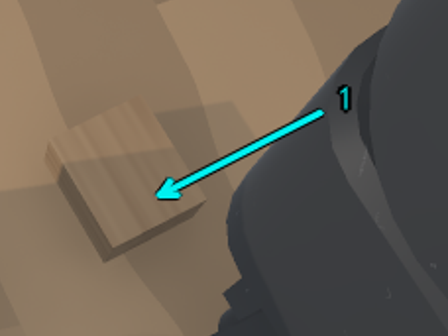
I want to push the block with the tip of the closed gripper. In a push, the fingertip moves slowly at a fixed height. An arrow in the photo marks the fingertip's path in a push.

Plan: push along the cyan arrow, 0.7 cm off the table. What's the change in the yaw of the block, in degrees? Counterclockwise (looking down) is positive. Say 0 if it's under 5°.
-15
